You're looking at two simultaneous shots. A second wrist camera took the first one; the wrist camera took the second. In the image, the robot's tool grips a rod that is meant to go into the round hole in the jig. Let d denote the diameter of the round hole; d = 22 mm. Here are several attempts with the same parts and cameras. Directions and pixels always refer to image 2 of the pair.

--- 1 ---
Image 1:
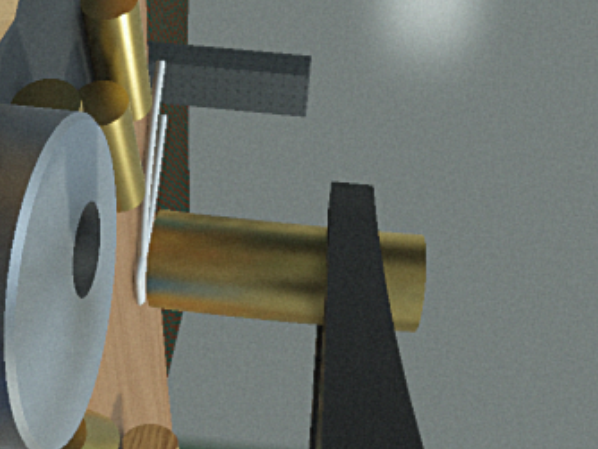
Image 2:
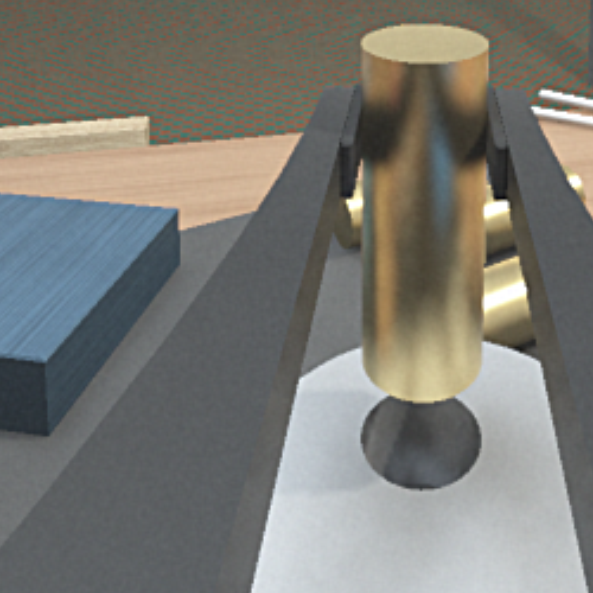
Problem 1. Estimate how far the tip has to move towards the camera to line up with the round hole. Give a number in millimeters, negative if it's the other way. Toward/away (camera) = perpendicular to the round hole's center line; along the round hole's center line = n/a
0.0
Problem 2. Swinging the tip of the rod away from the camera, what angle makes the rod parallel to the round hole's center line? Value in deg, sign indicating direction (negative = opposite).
0.0
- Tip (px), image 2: (421, 353)

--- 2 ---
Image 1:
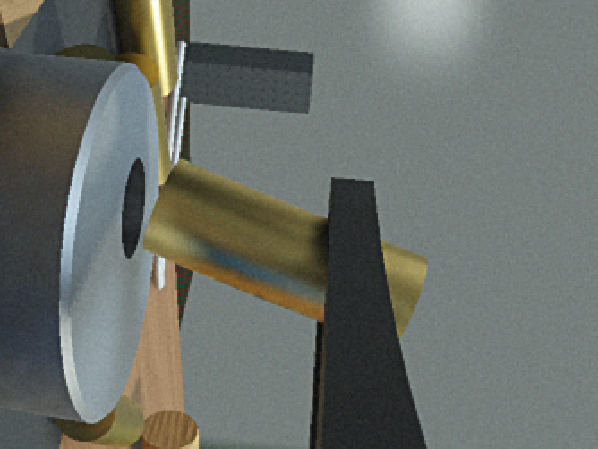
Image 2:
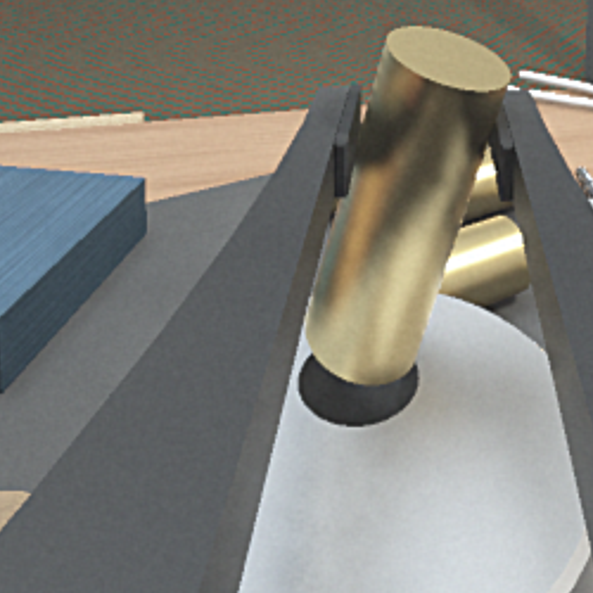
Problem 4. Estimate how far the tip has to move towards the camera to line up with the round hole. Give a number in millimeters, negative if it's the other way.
3.9
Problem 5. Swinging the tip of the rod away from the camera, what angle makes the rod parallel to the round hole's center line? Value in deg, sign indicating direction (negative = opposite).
-7.8
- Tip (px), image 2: (361, 332)

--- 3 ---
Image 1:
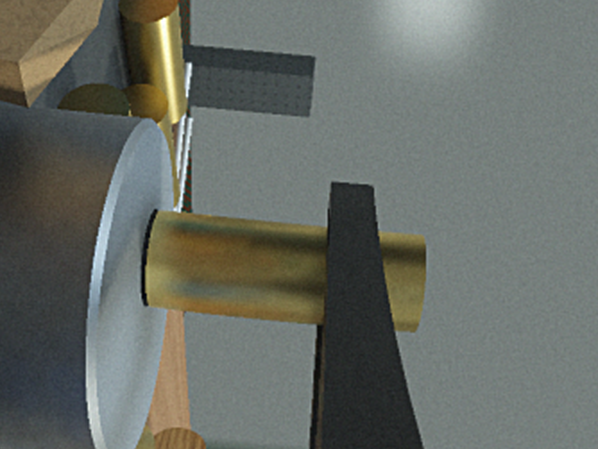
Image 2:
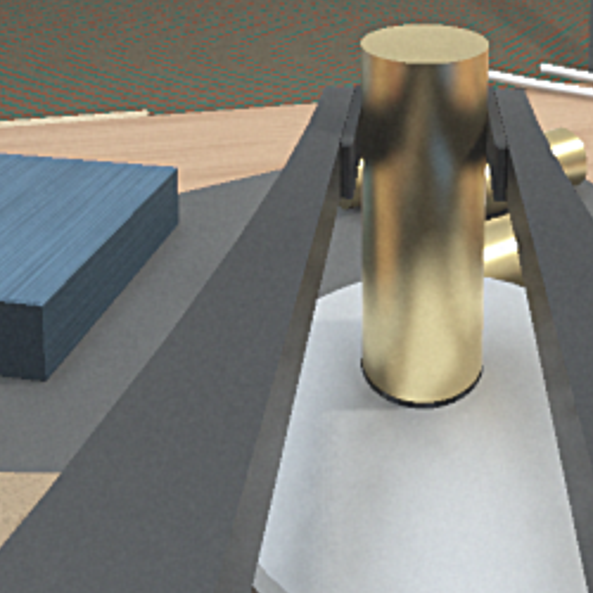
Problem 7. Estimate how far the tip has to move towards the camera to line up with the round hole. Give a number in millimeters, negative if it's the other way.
0.0
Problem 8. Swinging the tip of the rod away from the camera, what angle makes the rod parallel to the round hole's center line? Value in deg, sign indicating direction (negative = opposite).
-0.1
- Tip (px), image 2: (422, 353)
